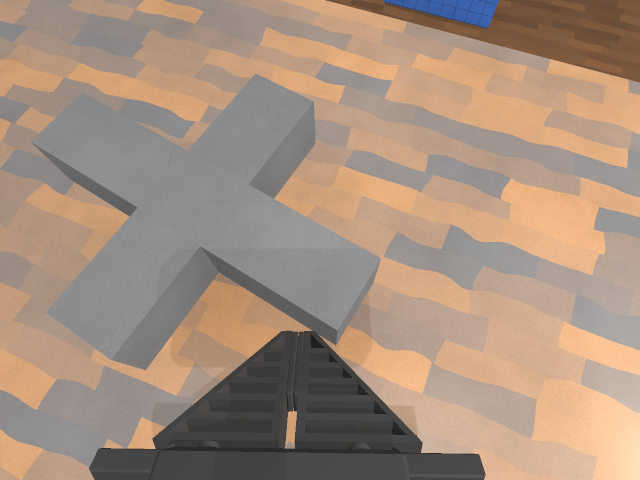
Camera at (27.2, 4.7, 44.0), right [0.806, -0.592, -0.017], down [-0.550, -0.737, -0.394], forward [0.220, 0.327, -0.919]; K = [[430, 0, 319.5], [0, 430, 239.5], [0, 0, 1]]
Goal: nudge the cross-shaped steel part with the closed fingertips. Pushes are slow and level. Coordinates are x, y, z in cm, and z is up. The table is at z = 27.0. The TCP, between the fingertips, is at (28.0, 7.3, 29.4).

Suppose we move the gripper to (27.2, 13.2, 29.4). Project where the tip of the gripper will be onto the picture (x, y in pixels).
(192, 224)

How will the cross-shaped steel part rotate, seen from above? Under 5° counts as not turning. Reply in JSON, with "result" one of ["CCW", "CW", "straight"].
{"result": "straight"}
